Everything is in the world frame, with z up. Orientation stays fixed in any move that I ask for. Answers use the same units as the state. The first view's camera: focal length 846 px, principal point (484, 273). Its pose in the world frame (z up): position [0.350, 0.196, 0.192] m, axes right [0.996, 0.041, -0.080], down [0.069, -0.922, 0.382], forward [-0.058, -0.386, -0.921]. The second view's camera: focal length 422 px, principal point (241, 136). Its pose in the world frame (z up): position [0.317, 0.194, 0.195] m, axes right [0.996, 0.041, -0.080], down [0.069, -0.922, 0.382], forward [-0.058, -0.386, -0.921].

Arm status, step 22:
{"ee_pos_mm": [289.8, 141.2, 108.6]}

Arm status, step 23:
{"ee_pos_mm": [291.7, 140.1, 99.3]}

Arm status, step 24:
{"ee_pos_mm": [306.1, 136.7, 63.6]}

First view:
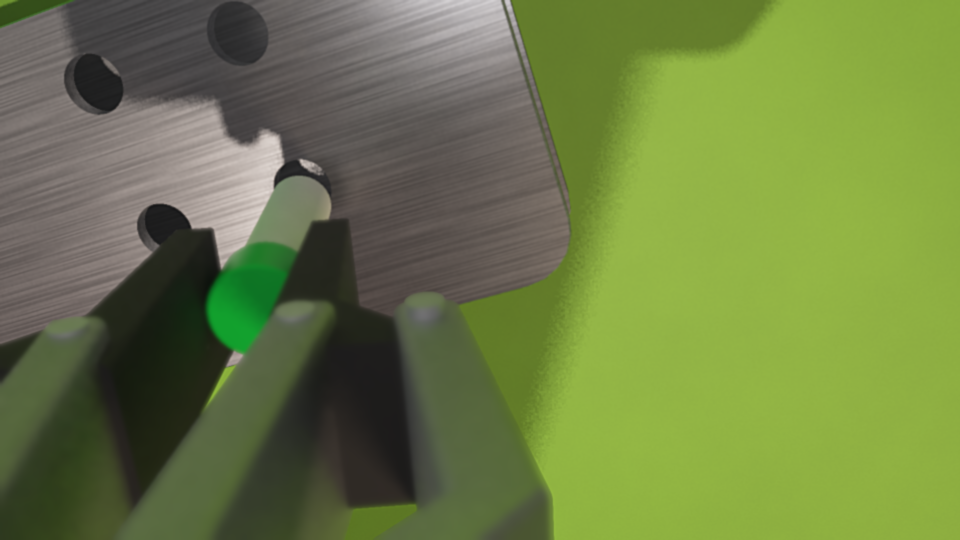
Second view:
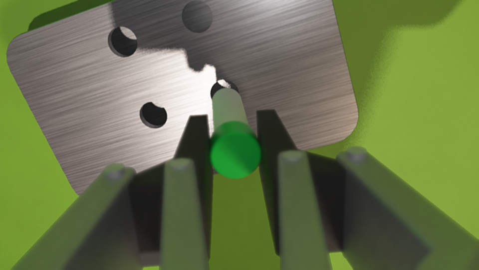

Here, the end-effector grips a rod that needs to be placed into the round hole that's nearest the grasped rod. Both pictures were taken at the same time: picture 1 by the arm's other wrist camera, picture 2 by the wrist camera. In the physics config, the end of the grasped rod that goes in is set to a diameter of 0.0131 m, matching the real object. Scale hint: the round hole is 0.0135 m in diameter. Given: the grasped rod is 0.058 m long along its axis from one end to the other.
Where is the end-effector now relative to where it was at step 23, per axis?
[14.4, -3.4, -35.7]
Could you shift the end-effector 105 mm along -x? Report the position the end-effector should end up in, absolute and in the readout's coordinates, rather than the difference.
[201.1, 136.7, 63.6]
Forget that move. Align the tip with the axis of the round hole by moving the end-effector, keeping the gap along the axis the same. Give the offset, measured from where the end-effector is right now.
[-1.8, 1.1, 0.0]
